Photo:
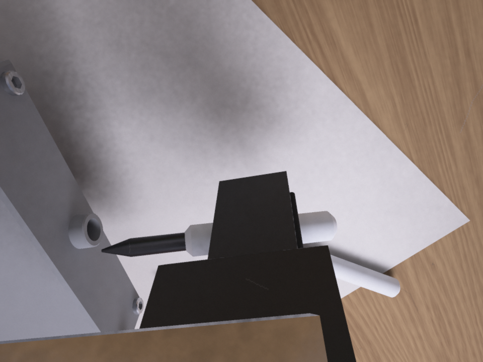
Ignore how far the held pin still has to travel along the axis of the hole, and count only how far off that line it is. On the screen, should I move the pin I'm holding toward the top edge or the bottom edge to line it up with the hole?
top
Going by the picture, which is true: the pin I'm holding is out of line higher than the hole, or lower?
lower
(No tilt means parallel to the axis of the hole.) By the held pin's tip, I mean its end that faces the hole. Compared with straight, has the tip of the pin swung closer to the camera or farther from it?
closer
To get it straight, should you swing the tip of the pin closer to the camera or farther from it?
farther
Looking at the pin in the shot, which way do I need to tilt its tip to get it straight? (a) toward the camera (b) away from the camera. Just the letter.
b
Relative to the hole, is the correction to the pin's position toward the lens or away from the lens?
Away from the lens
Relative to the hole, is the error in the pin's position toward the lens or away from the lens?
Toward the lens
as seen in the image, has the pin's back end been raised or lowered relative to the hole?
it's been lowered.
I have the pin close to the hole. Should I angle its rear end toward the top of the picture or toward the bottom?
Top
